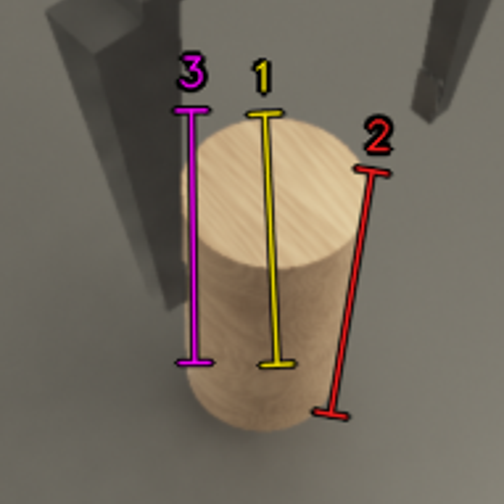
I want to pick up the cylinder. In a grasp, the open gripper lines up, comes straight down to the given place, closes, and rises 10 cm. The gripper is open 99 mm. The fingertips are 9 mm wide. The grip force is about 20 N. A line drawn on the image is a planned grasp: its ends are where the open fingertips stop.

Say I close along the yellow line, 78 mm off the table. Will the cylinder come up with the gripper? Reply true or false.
true
